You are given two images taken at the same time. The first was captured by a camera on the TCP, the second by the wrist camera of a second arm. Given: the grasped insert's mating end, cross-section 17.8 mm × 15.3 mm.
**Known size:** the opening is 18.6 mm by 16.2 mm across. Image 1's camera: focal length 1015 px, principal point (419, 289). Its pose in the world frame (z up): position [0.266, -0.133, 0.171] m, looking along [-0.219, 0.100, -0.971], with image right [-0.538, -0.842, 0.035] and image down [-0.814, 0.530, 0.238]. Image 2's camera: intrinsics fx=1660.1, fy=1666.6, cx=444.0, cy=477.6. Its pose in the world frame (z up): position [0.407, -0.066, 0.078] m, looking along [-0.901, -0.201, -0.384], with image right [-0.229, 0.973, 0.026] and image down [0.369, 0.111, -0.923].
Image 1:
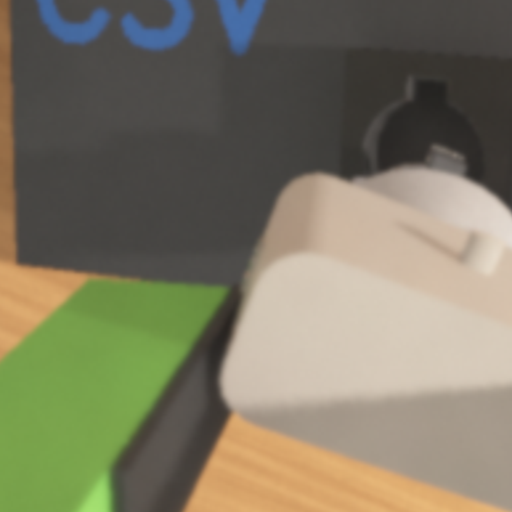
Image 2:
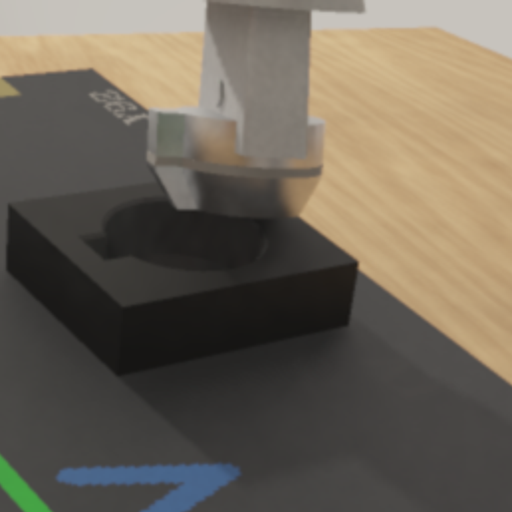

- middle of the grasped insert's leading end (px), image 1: (414, 213)
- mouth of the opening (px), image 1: (423, 160)
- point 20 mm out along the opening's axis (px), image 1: (388, 176)
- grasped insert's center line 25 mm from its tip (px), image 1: (427, 276)
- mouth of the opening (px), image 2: (185, 232)
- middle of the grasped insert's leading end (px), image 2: (245, 208)
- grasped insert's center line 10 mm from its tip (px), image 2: (251, 111)
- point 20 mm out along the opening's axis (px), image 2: (205, 43)
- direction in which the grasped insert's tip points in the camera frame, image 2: [-0.09, 0.95, 0.29]
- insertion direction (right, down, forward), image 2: [-0.18, 0.82, 0.54]
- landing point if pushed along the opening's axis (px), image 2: (243, 224)
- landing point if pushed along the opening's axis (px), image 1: (417, 211)

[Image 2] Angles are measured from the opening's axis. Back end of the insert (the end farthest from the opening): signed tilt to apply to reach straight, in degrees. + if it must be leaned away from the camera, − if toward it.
-16.4°

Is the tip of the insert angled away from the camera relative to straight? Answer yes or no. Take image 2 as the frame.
no

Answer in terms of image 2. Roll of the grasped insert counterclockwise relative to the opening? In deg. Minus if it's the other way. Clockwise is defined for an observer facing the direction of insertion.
-19.6

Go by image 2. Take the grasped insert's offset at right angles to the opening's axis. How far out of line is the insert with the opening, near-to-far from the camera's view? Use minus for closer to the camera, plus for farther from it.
+4 mm

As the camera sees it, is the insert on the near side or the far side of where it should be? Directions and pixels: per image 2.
the far side

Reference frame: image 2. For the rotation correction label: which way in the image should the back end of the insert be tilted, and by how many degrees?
Right, 3.6°

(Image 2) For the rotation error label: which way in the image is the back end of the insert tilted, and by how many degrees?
Left, 3.6°

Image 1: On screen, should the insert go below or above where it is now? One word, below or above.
above

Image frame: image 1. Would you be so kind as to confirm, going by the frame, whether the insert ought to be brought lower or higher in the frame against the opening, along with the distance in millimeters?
Higher, 7 mm
